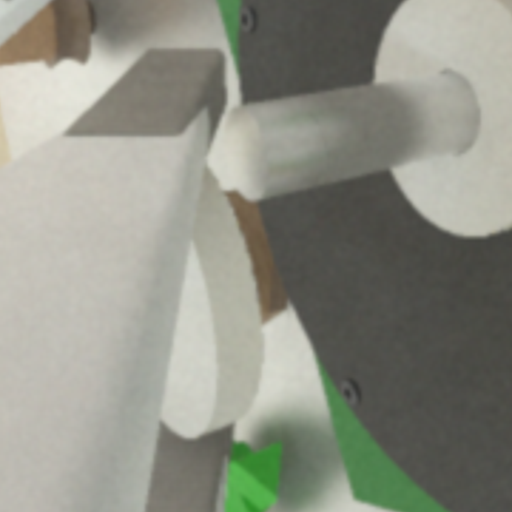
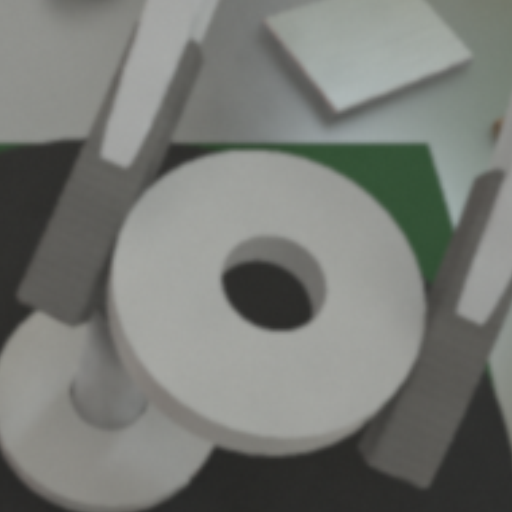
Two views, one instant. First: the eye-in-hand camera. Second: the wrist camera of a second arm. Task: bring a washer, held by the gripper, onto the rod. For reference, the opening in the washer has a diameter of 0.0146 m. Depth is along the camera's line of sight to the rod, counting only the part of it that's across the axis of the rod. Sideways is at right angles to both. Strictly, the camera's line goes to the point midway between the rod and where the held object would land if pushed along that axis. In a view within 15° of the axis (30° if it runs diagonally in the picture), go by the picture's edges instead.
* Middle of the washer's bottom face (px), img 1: (189, 277)
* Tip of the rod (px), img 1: (244, 153)
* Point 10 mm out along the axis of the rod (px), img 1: (181, 166)
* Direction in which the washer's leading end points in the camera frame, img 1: [0.83, -0.20, 0.51]
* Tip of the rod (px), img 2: (140, 293)
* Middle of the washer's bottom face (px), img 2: (262, 306)
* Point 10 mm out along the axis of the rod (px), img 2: (150, 260)
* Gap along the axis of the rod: 10.1 mm
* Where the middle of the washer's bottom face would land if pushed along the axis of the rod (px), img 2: (245, 337)
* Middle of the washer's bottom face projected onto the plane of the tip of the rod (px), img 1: (250, 260)
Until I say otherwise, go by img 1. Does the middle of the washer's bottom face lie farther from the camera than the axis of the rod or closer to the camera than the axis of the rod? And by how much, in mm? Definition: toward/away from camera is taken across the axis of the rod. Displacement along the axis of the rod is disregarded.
6.6 mm farther
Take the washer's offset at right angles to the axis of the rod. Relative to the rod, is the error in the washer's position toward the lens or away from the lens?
Away from the lens
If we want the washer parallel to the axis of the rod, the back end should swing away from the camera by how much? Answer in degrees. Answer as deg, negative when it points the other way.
+0.9
